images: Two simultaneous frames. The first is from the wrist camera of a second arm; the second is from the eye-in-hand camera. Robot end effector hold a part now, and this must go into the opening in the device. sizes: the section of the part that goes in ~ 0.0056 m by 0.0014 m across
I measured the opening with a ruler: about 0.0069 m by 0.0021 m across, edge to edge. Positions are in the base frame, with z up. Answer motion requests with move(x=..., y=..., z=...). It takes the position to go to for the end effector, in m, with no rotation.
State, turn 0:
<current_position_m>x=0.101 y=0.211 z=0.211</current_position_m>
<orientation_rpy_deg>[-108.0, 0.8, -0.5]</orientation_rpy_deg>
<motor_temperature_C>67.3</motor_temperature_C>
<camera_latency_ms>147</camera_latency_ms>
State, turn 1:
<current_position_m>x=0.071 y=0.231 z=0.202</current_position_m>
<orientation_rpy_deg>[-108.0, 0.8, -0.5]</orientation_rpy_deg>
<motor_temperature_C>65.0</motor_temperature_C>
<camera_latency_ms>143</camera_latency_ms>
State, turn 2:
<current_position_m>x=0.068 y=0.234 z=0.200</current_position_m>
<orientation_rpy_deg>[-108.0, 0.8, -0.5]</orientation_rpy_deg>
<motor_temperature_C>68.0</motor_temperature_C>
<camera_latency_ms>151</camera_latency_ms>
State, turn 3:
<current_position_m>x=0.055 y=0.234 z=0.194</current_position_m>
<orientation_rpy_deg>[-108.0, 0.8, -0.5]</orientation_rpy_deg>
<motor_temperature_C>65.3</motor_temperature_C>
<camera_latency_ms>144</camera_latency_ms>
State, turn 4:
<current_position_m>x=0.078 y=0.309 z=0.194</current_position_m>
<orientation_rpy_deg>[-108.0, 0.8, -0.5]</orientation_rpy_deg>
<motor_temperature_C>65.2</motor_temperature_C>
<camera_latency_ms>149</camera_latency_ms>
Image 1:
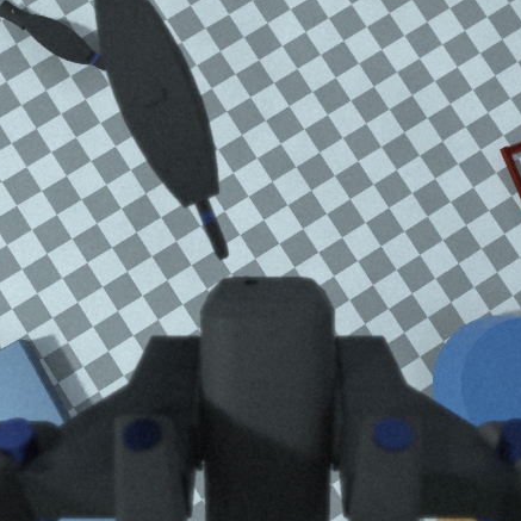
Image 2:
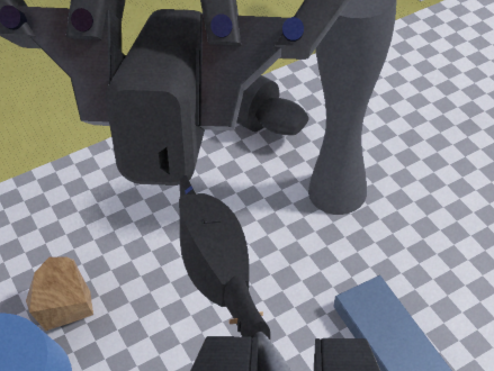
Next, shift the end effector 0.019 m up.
move(x=0.078, y=0.309, z=0.213)
